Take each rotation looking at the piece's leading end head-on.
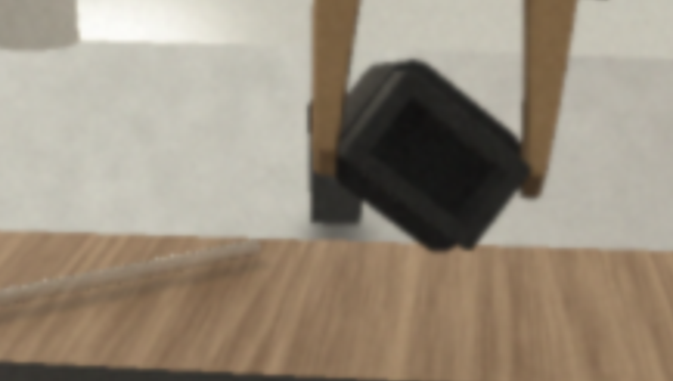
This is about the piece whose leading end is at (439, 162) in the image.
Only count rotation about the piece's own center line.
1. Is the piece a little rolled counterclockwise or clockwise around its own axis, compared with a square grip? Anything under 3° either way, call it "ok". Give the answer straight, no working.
clockwise
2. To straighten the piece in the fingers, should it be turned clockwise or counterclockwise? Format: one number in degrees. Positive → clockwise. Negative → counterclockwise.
-31
